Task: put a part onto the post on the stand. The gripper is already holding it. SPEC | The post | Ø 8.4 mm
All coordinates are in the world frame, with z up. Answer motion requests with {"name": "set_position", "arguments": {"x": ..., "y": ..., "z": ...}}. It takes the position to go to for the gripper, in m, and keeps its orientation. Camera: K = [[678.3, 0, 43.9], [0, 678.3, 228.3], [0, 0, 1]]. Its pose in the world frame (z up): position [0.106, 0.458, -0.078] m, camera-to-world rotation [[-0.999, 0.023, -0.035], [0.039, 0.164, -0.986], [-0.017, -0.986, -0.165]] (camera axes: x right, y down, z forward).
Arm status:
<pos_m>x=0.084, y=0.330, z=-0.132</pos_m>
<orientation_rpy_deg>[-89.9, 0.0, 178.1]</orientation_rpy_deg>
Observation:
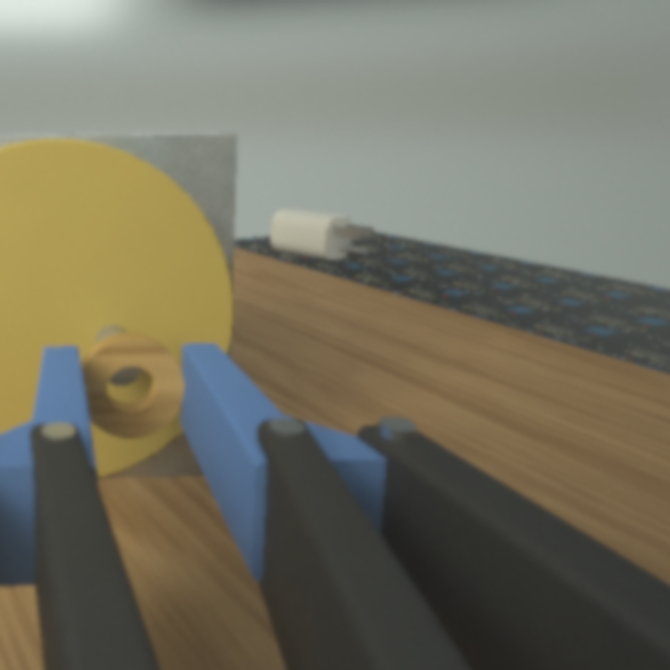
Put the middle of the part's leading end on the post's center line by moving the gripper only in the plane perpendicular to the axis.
{"name": "set_position", "arguments": {"x": 0.085, "y": 0.330, "z": -0.132}}

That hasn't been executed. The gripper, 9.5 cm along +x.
{"name": "set_position", "arguments": {"x": 0.179, "y": 0.330, "z": -0.132}}
